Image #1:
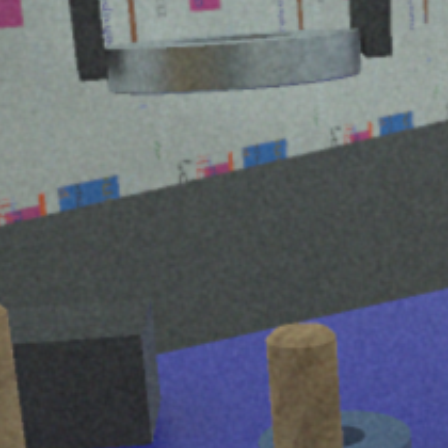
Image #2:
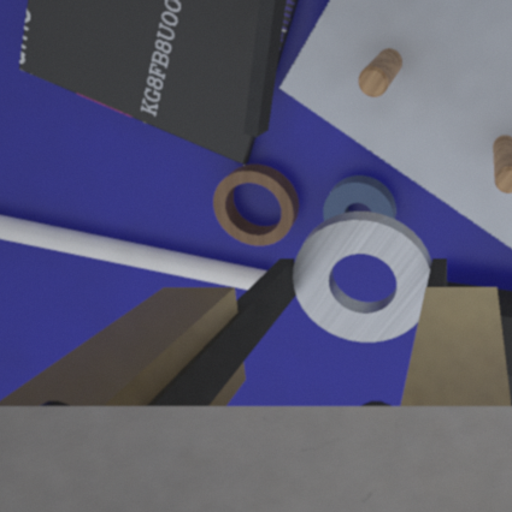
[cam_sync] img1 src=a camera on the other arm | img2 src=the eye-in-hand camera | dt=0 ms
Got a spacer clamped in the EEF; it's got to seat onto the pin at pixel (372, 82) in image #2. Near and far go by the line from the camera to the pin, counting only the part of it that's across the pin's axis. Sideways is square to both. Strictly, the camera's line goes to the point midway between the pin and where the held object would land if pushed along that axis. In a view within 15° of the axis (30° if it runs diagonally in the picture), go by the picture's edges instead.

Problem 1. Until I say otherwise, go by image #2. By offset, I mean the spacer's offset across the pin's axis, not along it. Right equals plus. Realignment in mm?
-20 mm
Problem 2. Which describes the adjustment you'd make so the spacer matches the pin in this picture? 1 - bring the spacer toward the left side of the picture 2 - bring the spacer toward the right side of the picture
1
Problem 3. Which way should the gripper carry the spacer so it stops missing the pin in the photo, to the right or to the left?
It should carry it to the left.
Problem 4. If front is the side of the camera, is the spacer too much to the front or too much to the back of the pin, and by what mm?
Too much to the back, 39 mm.
